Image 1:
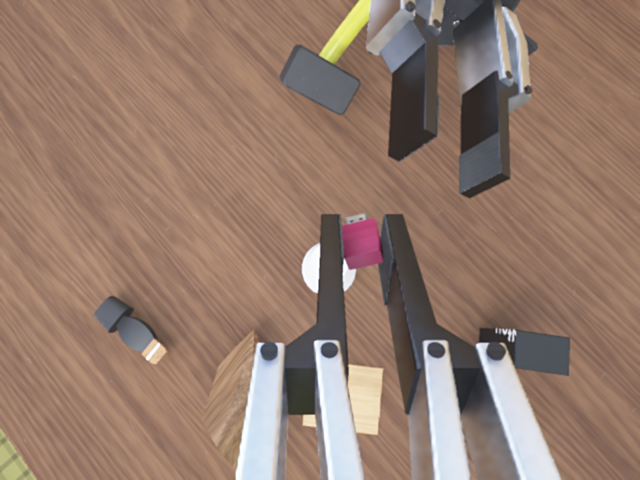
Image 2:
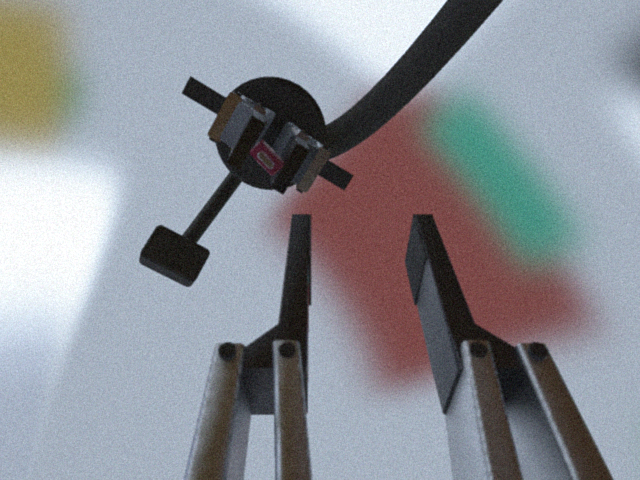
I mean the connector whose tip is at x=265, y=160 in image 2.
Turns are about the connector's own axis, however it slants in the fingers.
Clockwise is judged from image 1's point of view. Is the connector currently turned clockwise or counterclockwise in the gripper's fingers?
counterclockwise
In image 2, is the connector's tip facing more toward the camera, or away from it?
toward
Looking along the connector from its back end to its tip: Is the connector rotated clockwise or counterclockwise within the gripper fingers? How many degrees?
16 degrees counterclockwise
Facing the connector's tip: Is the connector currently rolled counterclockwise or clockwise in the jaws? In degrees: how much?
16 degrees clockwise
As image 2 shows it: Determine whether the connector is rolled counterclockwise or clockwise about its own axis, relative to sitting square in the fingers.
clockwise
